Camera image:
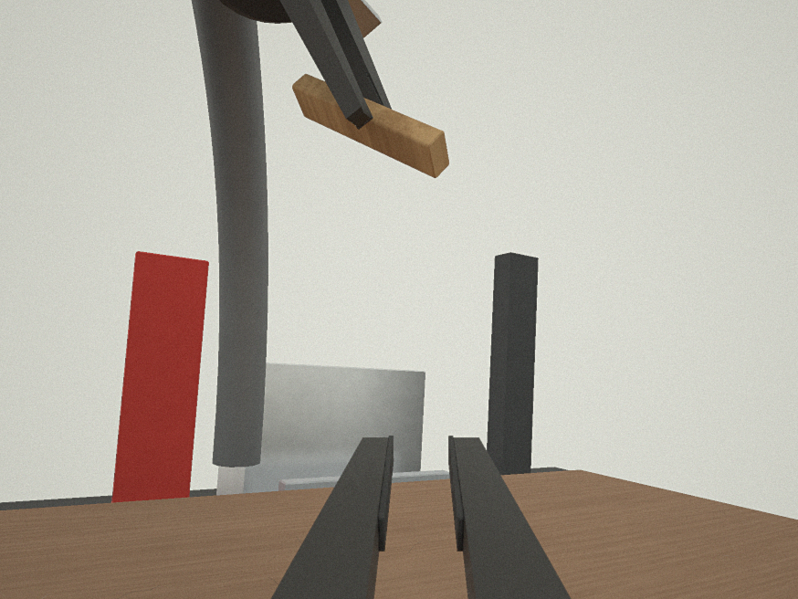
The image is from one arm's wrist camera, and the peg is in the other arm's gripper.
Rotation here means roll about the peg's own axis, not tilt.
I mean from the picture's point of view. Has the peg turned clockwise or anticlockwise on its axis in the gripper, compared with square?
clockwise
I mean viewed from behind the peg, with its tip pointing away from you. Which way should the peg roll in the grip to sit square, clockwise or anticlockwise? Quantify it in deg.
28.8 degrees clockwise
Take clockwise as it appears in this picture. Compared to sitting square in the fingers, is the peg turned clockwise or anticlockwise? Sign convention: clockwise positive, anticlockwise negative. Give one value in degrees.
28.8
